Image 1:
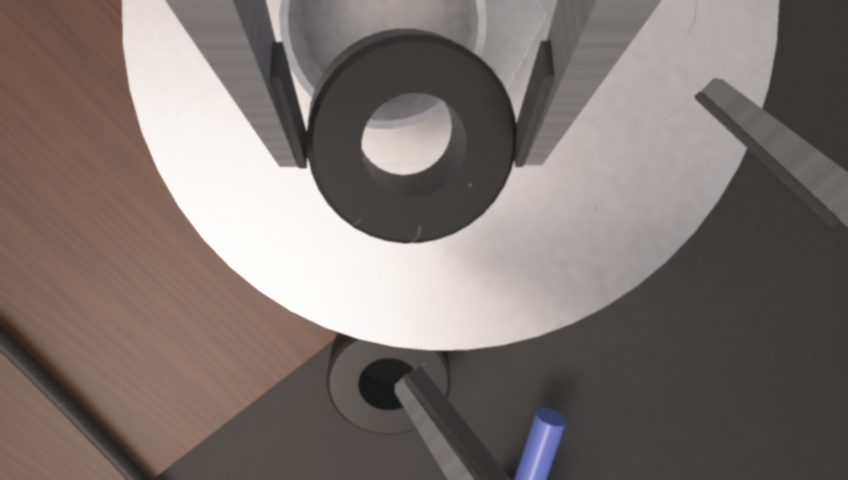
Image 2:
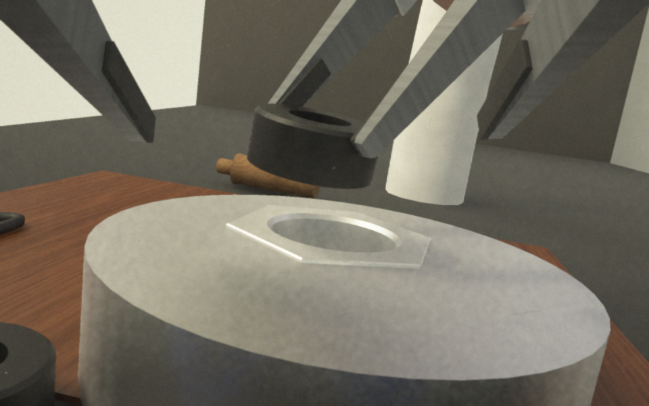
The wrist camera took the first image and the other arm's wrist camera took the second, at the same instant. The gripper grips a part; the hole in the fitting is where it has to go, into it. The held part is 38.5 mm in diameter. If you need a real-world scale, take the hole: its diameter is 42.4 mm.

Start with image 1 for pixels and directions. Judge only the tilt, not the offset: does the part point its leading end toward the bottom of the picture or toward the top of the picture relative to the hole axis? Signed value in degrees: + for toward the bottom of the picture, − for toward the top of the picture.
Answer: 0
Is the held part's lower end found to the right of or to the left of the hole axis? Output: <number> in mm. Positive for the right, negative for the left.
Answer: 4
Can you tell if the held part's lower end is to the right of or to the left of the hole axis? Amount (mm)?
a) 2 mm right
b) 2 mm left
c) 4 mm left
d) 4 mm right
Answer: d
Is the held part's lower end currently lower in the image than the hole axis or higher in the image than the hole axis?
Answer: lower
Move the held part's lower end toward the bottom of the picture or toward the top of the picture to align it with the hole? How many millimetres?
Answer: up, 18 mm
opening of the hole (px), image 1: (383, 26)
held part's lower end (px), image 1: (404, 128)
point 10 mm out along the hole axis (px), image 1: (382, 29)
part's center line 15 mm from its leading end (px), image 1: (414, 145)
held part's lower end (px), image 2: (310, 168)
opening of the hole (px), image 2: (334, 230)
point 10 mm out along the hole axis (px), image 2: (338, 202)
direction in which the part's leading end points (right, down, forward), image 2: [-0.20, 0.94, 0.28]
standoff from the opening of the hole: 22 mm
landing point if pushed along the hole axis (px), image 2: (300, 238)
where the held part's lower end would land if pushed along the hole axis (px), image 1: (404, 108)
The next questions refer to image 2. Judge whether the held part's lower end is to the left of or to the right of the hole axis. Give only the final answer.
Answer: left
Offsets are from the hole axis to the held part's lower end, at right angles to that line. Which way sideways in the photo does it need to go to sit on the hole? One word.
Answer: right
